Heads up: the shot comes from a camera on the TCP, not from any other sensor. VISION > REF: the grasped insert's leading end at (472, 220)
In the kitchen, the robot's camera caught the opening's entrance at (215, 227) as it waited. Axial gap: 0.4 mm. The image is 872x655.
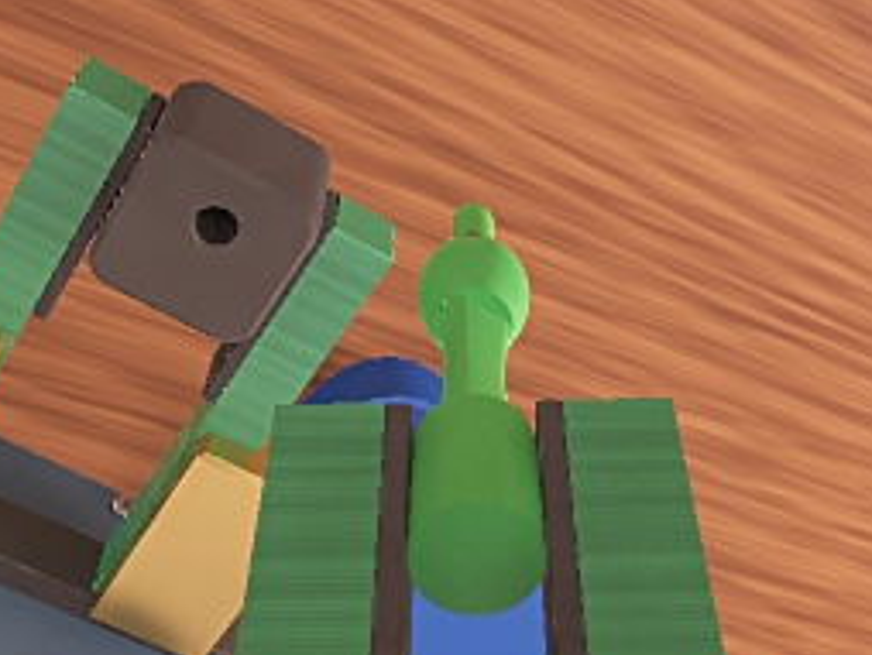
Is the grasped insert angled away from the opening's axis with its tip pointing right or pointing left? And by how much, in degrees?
right, 1 degree
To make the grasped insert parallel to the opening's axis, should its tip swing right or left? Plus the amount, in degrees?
left, 1 degree
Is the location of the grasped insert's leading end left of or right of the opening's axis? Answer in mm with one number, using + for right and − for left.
+32.9
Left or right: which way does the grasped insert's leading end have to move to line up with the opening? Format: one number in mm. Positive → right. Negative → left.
-32.9
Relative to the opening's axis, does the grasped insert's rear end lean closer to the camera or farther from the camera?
closer
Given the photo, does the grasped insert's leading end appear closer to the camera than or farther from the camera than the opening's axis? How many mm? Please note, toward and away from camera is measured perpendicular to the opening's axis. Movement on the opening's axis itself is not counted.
closer, 7.3 mm
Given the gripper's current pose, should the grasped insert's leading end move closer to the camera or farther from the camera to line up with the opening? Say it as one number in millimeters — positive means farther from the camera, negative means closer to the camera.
+7.3
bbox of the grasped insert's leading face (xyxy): [452, 202, 492, 238]
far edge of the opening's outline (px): (213, 246)
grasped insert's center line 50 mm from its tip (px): (474, 413)
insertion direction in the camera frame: [0.00, -0.50, 0.87]
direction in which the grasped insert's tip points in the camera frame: [0.01, -0.40, 0.91]
